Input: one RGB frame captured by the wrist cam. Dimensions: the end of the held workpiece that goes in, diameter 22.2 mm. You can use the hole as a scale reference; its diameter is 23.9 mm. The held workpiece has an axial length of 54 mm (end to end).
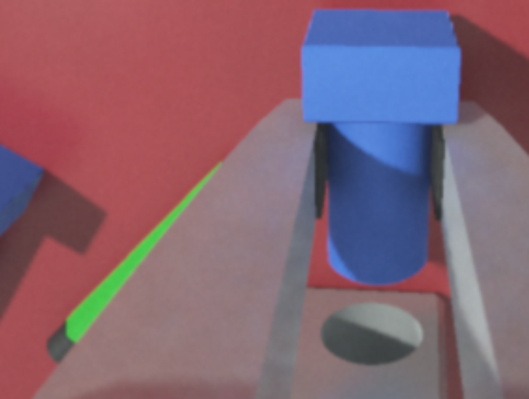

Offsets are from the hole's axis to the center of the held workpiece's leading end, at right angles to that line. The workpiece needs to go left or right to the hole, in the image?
Left
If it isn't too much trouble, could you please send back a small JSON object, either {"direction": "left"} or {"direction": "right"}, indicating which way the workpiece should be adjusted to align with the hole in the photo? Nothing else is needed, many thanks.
{"direction": "left"}
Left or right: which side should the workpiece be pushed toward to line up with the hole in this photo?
left
